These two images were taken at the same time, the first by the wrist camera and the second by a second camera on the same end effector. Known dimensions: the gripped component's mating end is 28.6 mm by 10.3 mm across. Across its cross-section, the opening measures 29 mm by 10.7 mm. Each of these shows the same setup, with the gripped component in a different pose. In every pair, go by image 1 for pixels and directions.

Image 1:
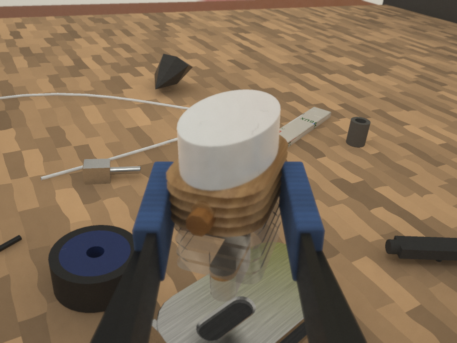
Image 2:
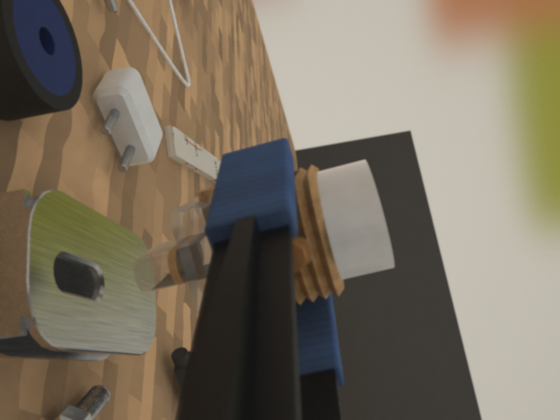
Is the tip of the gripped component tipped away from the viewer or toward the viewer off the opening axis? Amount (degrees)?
2.2° toward
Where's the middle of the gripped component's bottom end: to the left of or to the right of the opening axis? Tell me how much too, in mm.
0.0 mm
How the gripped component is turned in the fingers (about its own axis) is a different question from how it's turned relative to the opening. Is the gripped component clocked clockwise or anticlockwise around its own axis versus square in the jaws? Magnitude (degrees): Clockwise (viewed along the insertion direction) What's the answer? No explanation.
19.1° clockwise
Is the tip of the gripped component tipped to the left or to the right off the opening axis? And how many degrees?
4.4° right
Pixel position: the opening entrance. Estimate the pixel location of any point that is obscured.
(226,317)
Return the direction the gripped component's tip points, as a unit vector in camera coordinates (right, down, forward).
[0.00, 0.88, 0.47]

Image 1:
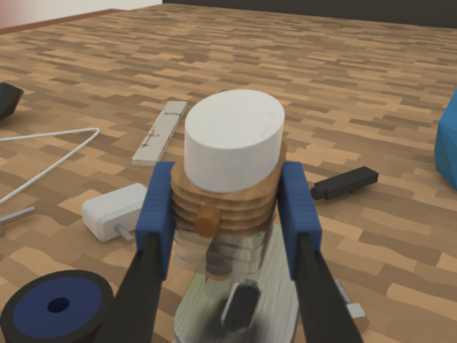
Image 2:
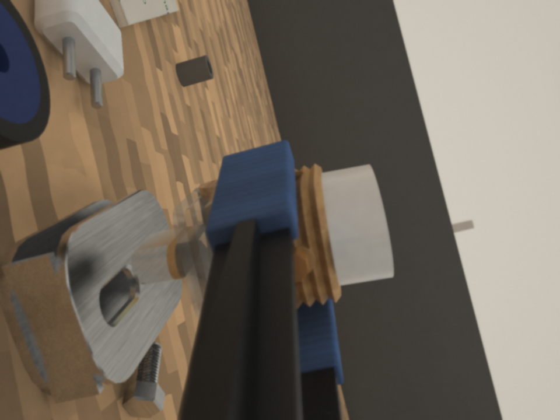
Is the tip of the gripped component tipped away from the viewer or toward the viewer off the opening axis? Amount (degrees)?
1.0° away
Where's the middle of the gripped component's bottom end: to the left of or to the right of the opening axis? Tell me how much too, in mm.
7.9 mm left
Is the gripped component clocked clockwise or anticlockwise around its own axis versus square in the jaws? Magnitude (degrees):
14.9° clockwise
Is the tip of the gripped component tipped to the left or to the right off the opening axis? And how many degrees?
4.0° left
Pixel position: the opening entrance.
(242,304)
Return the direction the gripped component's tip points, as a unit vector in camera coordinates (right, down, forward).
[-0.07, 0.87, 0.48]

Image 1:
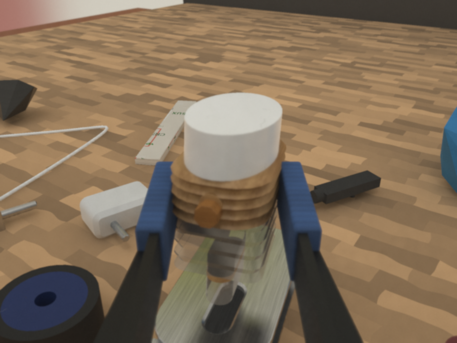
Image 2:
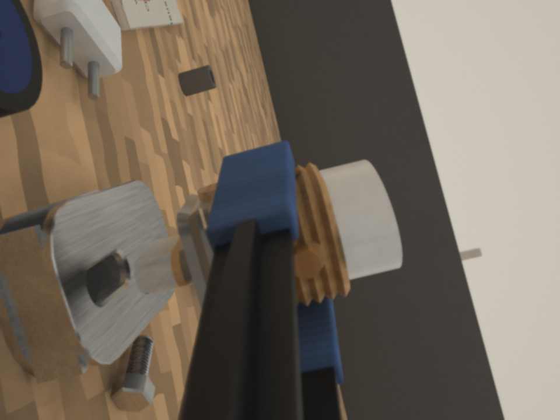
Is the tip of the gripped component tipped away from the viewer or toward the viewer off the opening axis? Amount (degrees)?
4.7° toward
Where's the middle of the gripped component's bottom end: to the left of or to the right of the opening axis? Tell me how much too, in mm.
0.1 mm right
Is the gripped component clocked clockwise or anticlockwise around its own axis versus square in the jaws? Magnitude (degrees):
14.3° clockwise
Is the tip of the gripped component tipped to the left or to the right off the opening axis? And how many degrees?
3.0° left
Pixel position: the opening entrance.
(225,305)
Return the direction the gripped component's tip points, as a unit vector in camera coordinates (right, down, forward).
[-0.05, 0.92, 0.40]

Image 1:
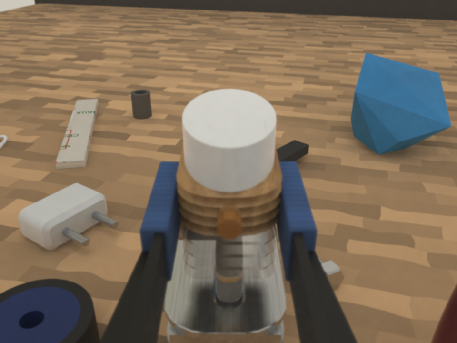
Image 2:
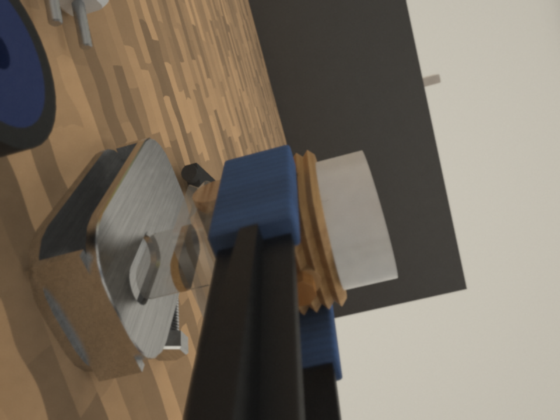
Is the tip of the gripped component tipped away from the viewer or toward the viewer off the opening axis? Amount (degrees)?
0.0°
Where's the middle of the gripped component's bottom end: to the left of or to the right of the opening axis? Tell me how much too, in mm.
0.0 mm
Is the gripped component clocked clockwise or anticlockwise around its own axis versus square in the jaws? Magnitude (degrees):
0.0°
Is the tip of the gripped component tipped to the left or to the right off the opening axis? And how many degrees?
0.0°
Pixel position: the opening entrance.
(229,280)
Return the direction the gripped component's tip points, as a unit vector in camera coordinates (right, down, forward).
[0.00, 0.88, 0.47]

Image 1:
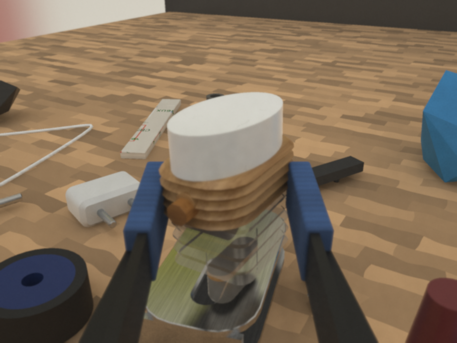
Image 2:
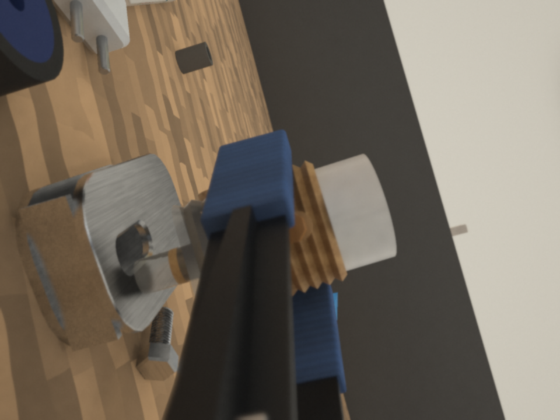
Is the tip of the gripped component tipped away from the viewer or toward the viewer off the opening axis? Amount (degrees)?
2.4° toward
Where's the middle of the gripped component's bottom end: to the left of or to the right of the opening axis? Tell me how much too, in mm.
8.3 mm right
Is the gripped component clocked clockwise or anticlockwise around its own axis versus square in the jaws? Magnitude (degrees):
31.6° clockwise
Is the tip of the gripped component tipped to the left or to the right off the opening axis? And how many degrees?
1.0° right
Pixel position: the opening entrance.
(213,279)
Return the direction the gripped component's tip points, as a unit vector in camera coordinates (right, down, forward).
[0.03, 0.91, 0.41]
